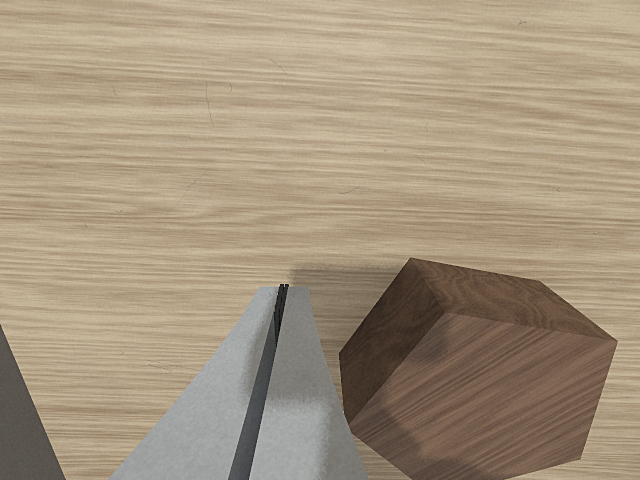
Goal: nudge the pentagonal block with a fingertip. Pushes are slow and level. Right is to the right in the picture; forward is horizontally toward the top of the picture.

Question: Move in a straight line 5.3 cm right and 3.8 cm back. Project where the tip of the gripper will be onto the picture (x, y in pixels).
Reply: (436, 391)

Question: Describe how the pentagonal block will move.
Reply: It slides, and turns counterclockwise by about 30° (seen from above).
